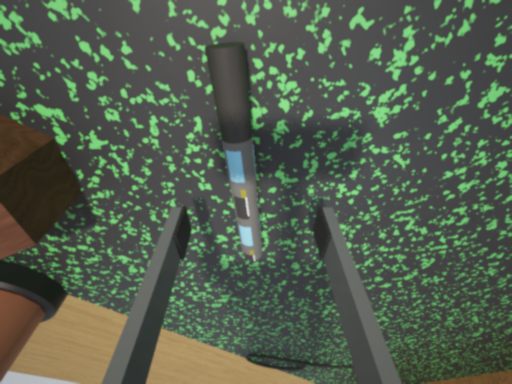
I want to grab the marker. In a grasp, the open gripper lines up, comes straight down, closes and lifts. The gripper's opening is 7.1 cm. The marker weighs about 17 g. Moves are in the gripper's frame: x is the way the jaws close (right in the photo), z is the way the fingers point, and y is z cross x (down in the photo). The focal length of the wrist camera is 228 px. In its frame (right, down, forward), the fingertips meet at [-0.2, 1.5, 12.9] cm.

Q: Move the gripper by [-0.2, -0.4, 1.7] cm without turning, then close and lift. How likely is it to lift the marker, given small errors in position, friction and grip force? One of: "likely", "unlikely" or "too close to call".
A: too close to call

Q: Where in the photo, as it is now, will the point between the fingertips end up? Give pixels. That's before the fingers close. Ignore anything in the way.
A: [248, 193]

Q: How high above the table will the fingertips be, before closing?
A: 1.1 cm

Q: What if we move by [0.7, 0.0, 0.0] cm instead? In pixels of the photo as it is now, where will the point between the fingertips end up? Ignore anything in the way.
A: [265, 218]

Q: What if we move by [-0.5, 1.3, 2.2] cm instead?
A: [244, 208]
